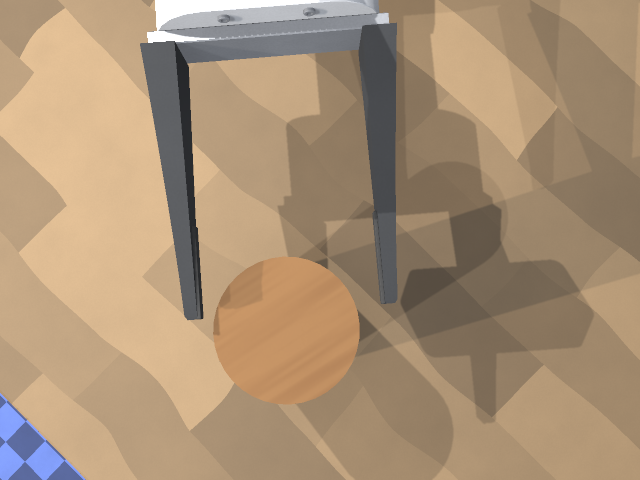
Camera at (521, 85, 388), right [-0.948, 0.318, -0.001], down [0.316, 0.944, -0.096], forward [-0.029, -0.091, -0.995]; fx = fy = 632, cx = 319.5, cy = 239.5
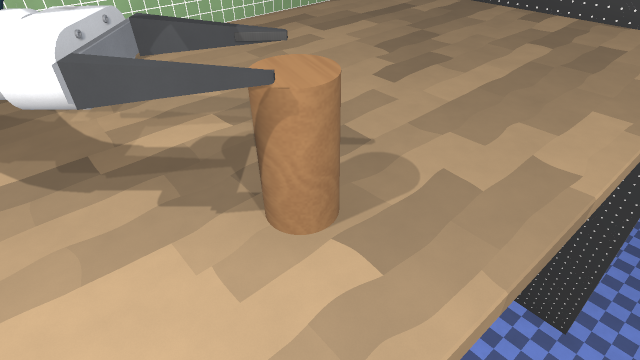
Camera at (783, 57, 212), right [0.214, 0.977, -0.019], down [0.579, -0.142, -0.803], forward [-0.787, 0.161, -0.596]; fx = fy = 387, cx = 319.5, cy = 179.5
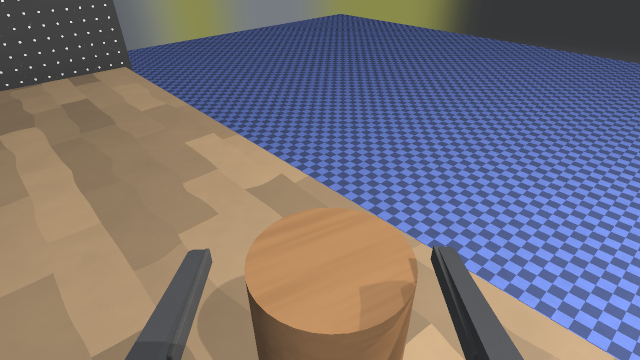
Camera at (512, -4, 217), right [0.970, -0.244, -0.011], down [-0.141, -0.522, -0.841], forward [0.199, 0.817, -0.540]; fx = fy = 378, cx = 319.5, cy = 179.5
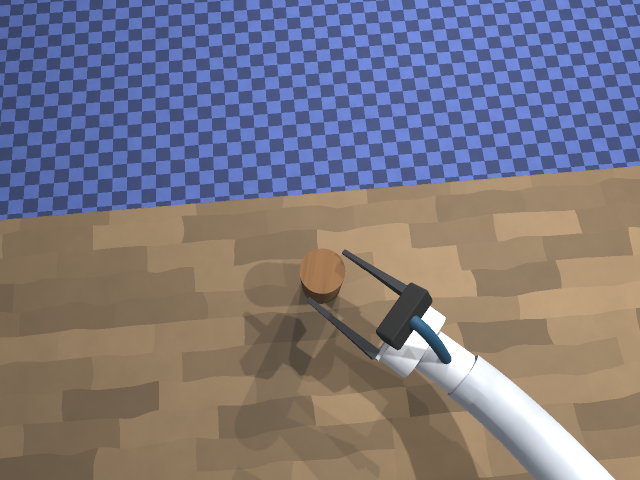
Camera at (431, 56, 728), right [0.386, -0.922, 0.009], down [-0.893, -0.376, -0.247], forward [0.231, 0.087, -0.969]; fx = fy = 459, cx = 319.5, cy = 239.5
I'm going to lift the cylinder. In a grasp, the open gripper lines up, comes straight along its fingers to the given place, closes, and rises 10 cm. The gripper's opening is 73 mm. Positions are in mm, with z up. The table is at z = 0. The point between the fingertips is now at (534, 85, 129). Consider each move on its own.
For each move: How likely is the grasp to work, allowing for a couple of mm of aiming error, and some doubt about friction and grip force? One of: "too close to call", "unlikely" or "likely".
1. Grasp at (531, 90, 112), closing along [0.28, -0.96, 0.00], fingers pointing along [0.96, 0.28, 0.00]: likely
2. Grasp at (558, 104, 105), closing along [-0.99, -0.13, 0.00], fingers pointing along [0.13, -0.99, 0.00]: unlikely
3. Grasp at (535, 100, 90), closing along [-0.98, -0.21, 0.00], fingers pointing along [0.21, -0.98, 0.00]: likely
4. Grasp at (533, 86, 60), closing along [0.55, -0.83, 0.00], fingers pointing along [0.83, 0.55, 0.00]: likely
